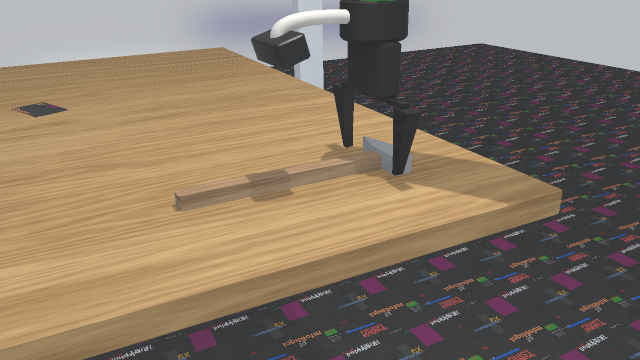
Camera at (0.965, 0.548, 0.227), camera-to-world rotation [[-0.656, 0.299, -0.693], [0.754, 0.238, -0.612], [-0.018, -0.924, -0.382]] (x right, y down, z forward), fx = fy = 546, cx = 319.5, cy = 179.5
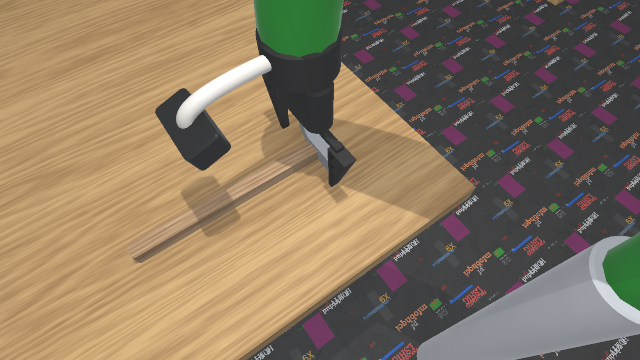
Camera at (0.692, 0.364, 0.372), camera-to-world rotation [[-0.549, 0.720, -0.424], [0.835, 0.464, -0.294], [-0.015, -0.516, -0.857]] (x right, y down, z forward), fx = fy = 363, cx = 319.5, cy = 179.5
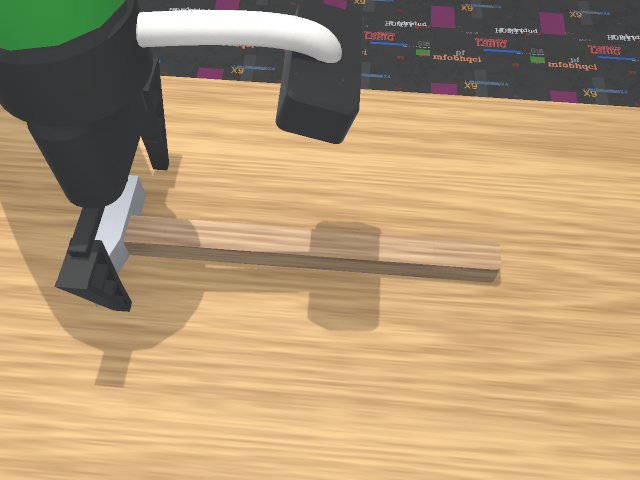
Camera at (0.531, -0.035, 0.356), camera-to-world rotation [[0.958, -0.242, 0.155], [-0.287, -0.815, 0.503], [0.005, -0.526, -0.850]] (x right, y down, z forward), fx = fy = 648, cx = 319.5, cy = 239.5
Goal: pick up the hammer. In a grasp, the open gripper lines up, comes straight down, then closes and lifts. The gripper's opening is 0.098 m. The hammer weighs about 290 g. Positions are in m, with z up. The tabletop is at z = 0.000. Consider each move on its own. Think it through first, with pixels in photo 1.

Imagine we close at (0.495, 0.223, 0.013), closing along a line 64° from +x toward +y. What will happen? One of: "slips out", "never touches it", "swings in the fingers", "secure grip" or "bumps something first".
Open fingertips: (359, 148) and (403, 176)
Their height above the table: 0.013 m
Way in: clear.
The fingers overlap it by 0.003 m from their tips.
Width at the pads: 0.019 m
Once gripped, the pads press on it head-on.
Weight: about 290 g
Center of mass: (371, 159), 0.002 m horizontally from the middle of where it's gripped
The pads can hold that.
Answer: secure grip

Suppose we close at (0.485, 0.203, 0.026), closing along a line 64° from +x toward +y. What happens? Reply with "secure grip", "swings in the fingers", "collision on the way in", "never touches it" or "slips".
Open fingertips: (351, 133) and (393, 158)
Their height above the table: 0.026 m
Way in: clear.
Between the pads: nothing. They close 0.010 m short of it.
Answer: never touches it
